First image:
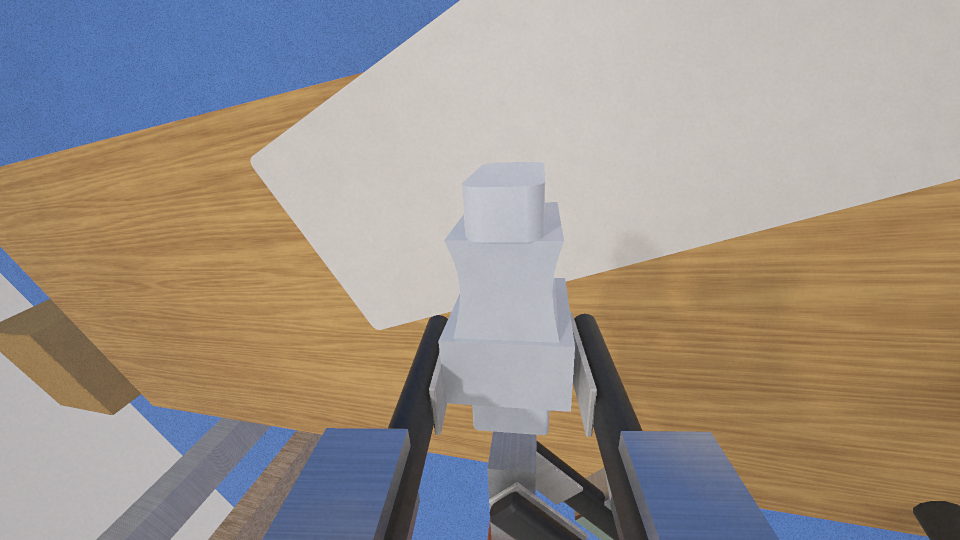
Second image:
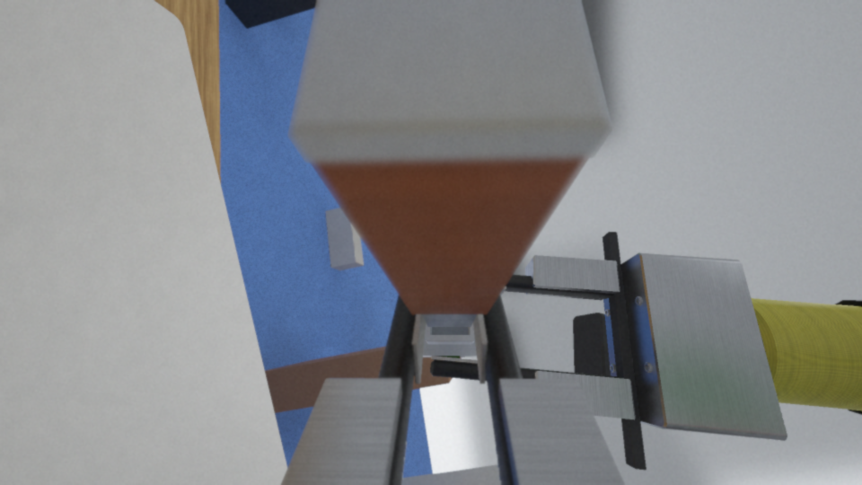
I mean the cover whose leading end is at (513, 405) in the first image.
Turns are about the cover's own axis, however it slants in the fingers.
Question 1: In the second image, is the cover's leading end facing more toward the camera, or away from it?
Toward

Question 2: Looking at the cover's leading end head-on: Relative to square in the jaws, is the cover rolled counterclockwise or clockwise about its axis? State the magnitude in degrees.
4.9° counterclockwise

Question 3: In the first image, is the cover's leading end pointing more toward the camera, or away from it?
Away

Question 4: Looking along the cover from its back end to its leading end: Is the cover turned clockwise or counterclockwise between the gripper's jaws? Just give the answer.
Clockwise
